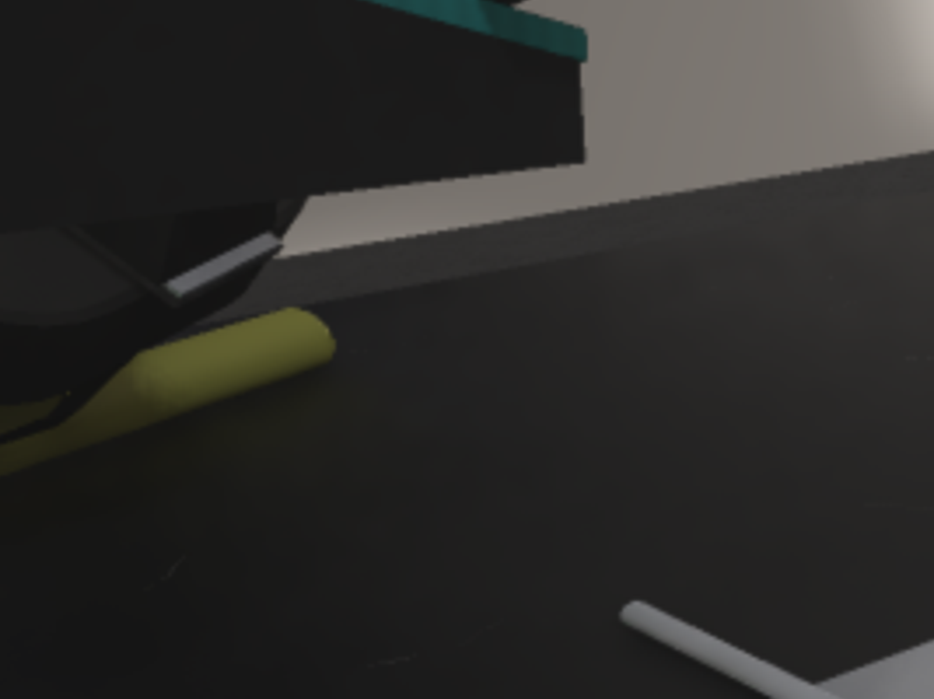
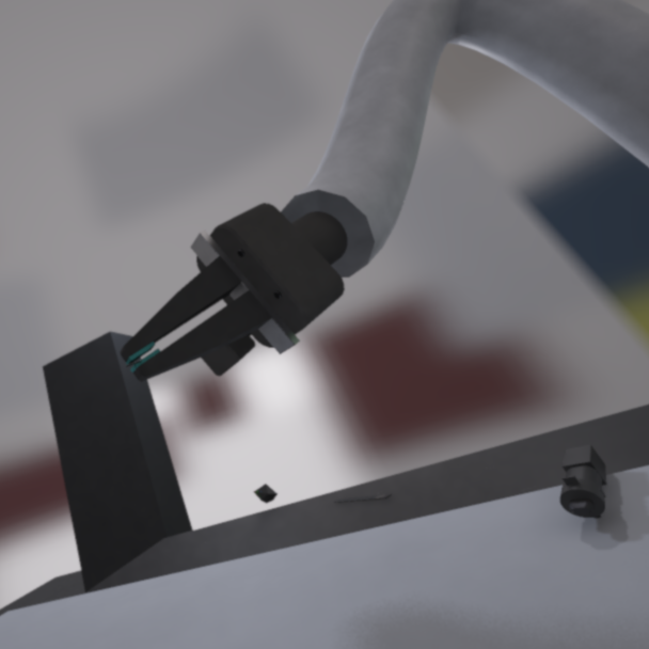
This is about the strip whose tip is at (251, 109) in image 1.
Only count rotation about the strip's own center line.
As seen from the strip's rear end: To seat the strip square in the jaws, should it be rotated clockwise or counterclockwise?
clockwise
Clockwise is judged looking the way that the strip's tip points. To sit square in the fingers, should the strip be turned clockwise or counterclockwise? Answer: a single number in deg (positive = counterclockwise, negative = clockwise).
-19
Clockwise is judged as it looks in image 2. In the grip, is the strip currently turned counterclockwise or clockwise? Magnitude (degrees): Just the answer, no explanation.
clockwise, 19°
